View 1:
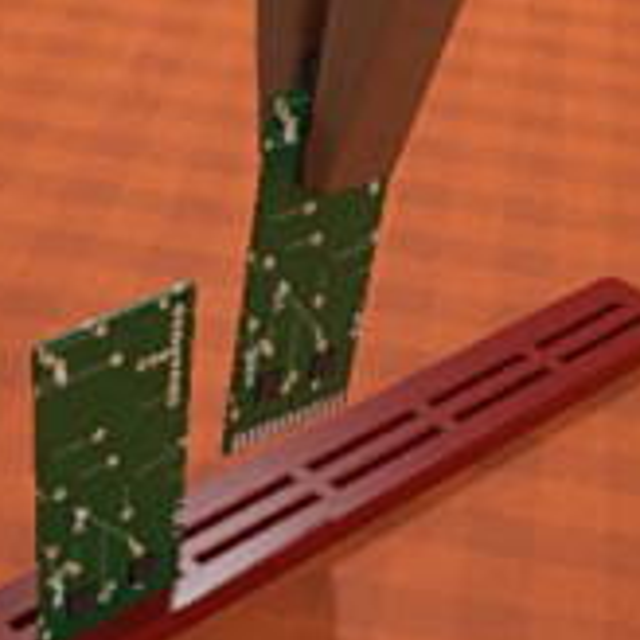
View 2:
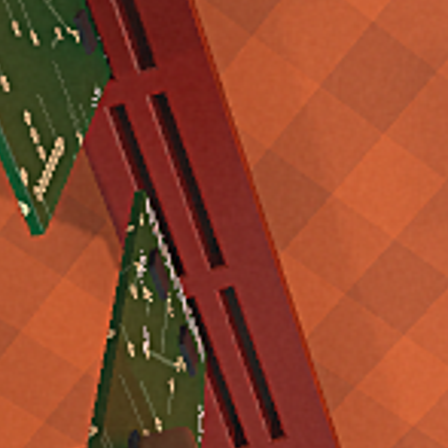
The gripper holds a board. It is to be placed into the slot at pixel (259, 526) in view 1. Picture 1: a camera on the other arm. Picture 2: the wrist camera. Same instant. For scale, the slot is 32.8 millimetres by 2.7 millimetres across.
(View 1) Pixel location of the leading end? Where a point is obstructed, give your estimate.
[284, 430]

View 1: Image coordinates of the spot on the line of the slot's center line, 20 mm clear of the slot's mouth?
[268, 440]

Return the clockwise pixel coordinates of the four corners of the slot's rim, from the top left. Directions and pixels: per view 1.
[191, 557], [313, 490], [323, 497], [201, 564]

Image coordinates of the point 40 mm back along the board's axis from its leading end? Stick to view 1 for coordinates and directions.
[317, 231]

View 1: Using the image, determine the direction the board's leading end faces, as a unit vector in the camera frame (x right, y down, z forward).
[-0.14, 0.75, 0.65]

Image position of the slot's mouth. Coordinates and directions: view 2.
[147, 195]

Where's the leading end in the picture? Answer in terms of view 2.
[172, 275]

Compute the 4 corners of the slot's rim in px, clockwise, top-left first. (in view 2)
[107, 108], [123, 104], [185, 276], [170, 280]

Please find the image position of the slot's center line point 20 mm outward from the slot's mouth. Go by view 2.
[135, 246]

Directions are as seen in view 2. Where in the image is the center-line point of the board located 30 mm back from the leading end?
[159, 388]

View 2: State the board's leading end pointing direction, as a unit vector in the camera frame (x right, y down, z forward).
[-0.02, -0.48, 0.88]

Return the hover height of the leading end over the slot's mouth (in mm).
17.2 mm

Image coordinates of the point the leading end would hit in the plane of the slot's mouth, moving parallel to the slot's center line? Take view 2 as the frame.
[179, 229]

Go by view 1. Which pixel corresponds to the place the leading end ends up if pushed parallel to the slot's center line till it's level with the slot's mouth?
[276, 503]

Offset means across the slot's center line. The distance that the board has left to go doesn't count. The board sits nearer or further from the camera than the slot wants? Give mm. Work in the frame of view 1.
Further, 7.8 mm.

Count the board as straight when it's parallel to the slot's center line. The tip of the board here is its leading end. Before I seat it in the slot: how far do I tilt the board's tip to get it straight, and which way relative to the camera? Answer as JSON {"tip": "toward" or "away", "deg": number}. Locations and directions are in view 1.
{"tip": "away", "deg": 3}

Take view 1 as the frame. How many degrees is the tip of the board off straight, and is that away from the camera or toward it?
3°, toward the camera

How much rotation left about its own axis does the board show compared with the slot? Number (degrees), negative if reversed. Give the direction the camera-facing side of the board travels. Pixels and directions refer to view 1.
1

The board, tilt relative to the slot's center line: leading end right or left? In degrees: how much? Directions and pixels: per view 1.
Left, 3°

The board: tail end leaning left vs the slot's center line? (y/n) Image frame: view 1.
No

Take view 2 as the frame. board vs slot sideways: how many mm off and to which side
6.5 mm, right
